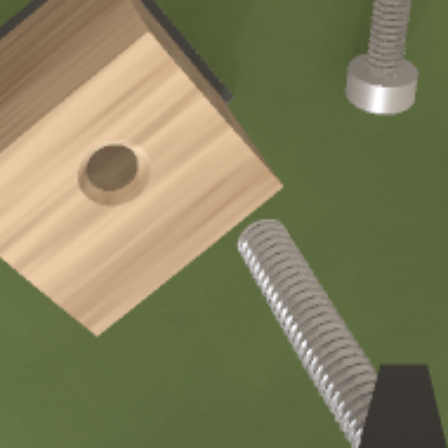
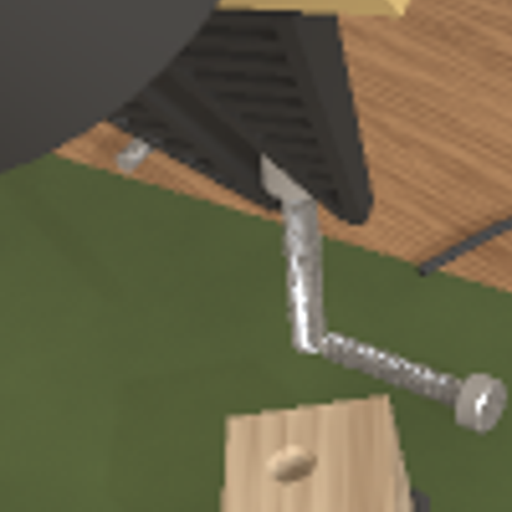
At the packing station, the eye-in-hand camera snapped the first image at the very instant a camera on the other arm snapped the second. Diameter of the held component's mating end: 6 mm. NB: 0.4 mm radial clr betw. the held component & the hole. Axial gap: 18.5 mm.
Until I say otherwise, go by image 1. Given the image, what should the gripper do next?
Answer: Swing the held component's tail end 8° to the near side, pivoting on its tip. Shift the held component 11.7 mm left and 4.2 mm to the near side. Then guide it straight in.
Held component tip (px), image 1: (260, 237)
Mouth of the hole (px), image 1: (114, 173)
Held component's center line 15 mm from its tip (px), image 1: (317, 332)
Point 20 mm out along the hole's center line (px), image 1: (157, 268)
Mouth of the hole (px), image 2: (291, 464)
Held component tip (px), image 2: (308, 343)
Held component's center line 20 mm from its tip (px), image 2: (302, 255)
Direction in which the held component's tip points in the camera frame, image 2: [-0.06, 0.73, 0.68]
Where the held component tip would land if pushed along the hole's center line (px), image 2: (328, 419)
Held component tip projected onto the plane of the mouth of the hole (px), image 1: (209, 155)
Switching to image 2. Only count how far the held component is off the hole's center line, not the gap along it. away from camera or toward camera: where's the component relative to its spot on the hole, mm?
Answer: away from camera, 8.9 mm
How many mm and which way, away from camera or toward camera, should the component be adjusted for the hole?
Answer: 8.9 mm toward the camera.
